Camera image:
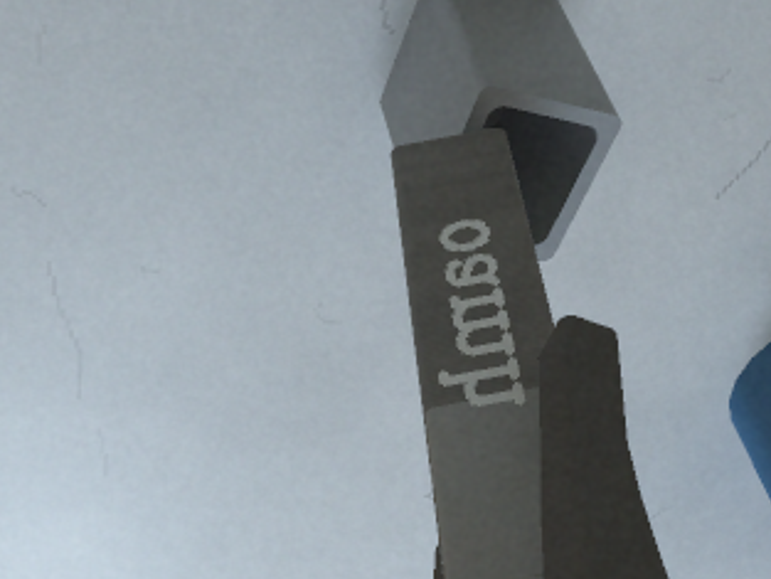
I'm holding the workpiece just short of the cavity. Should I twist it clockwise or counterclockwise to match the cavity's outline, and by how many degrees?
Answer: Clockwise, 30 degrees.

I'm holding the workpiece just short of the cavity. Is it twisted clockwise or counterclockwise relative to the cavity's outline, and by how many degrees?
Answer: Counterclockwise, 30 degrees.

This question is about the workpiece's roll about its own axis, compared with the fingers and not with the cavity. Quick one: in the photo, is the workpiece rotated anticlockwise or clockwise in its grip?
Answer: It's rotated anticlockwise in its grip.

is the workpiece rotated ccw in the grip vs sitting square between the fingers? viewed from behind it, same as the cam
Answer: yes

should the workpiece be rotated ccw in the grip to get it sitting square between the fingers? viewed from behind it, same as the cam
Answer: no

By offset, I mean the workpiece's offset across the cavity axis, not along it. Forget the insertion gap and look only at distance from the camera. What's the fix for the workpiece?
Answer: Move it away from the camera.

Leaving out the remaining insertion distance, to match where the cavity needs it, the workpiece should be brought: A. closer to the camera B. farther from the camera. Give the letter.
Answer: B

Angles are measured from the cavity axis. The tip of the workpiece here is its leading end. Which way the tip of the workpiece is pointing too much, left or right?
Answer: It points too much to the right.

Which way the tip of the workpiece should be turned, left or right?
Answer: It should be turned to the left.

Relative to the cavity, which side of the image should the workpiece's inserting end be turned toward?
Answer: Left

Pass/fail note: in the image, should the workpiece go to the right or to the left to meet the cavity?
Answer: To the right

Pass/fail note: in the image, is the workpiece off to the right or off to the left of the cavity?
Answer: Off to the left

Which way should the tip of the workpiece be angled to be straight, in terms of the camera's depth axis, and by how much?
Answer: Toward the camera, 5°

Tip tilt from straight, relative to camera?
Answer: 5° away from the camera.
